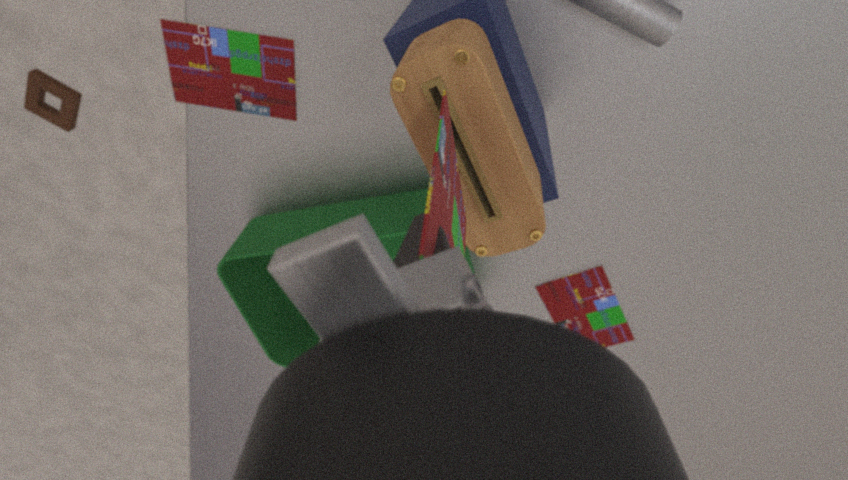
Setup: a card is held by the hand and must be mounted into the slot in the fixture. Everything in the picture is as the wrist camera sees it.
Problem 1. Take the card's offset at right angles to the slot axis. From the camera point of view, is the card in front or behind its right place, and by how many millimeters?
Behind, 1.1 mm
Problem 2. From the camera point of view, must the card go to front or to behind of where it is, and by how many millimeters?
To front, 1.1 mm
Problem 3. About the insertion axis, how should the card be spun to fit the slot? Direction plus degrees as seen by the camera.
CCW 15.6°
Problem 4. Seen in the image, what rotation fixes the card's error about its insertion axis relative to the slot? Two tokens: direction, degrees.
anticlockwise 15.6
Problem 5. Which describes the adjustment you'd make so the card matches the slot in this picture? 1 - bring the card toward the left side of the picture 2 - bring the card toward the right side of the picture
2
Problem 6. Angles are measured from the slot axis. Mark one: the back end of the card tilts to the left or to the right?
right
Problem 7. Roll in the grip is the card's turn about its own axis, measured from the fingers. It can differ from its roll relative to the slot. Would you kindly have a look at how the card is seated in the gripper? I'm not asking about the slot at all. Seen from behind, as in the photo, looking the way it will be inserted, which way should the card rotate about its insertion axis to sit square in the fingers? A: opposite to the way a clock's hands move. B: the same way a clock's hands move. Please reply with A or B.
A
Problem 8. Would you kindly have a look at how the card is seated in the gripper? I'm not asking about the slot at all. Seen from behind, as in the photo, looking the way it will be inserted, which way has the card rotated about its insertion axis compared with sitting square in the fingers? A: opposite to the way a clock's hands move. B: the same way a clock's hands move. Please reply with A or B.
B
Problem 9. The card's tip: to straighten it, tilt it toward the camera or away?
Away, by 2.3°.
